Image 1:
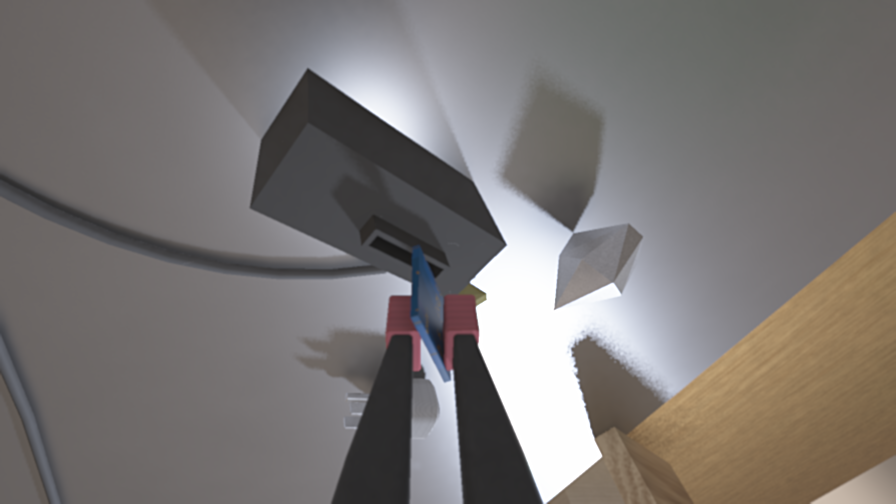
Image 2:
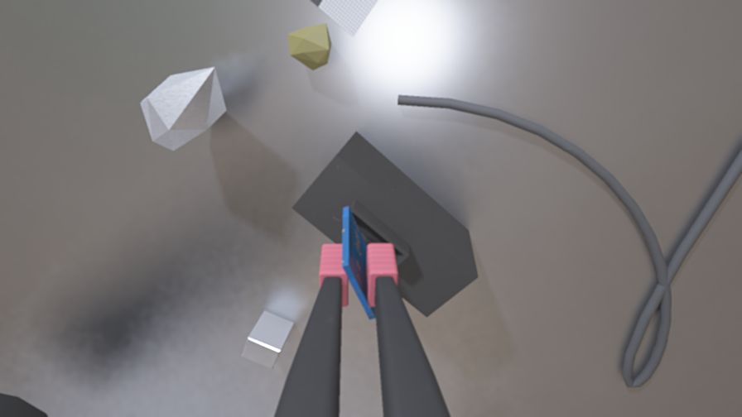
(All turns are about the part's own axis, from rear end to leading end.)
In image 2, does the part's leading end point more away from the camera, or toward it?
away

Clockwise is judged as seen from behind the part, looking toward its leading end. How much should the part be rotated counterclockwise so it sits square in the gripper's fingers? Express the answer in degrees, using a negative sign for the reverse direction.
-21

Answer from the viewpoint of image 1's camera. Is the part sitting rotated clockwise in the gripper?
no
